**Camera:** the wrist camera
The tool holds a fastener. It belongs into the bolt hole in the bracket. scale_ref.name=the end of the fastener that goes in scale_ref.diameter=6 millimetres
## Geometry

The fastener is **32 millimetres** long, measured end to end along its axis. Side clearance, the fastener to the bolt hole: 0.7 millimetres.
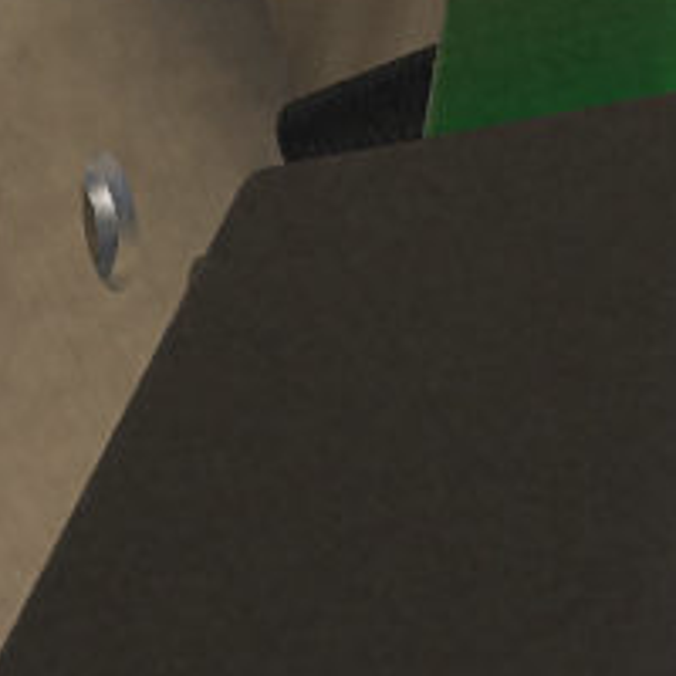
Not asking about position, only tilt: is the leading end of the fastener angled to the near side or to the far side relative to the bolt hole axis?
Far side
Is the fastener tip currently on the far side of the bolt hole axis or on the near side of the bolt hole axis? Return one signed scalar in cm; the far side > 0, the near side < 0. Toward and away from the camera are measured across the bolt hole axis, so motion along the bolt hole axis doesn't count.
-0.21
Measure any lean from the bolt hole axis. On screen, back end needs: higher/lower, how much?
Lower, 8°
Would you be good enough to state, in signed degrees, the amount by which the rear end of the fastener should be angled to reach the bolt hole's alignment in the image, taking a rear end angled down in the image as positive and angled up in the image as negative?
+8°
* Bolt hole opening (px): (111, 221)
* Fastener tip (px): (303, 142)
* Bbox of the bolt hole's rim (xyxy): [88, 167, 132, 276]
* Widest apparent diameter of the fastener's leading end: 87 px
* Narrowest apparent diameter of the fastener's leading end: 53 px
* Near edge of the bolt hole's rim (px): (90, 225)
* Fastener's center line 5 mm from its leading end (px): (361, 120)
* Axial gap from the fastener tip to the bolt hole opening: 1.48 cm
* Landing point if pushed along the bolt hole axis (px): (93, 182)
